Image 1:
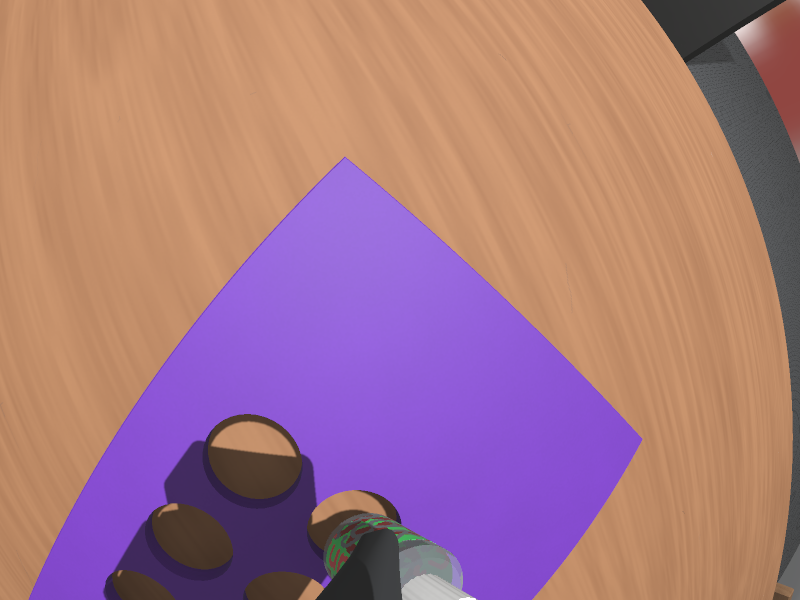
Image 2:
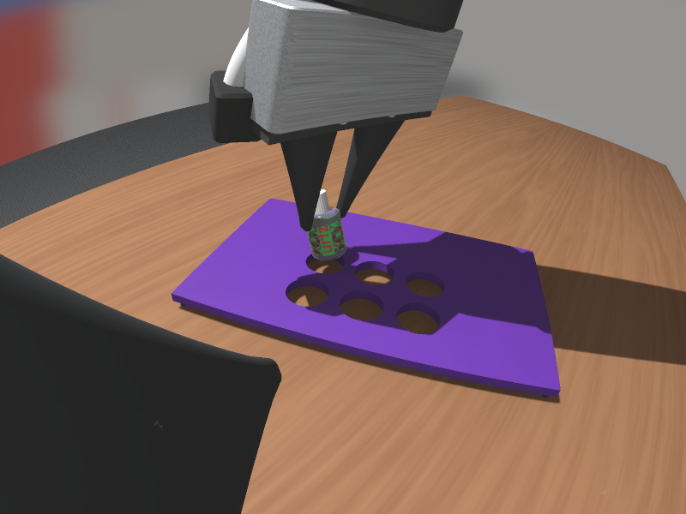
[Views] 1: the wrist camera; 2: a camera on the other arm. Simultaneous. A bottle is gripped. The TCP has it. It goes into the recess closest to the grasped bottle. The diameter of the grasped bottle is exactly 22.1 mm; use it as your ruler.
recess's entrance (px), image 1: (355, 531)
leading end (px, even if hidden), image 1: (363, 550)
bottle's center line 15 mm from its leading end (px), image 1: (388, 572)
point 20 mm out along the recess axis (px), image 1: (368, 574)
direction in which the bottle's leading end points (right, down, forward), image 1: [-0.46, 0.23, 0.86]
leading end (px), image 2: (330, 254)
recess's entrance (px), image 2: (325, 261)
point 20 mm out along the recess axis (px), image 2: (326, 234)
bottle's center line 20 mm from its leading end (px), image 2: (323, 225)
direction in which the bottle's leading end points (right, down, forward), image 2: [0.19, 0.89, 0.42]
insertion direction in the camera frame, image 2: [-0.05, 0.83, 0.56]
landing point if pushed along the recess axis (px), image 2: (329, 259)
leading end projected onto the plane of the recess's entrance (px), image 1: (360, 542)
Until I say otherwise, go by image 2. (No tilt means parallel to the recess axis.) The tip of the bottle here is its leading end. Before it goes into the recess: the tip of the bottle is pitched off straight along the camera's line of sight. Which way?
Toward the lens
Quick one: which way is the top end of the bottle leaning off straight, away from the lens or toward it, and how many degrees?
Away from the lens, 9.0°
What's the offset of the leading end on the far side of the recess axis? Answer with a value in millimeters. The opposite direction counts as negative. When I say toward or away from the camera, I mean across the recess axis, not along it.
2.6
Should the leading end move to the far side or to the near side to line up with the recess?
near side
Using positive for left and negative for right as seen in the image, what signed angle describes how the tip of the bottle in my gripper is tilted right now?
-13.8°
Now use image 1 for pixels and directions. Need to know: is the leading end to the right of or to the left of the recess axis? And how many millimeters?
right, 0.6 mm
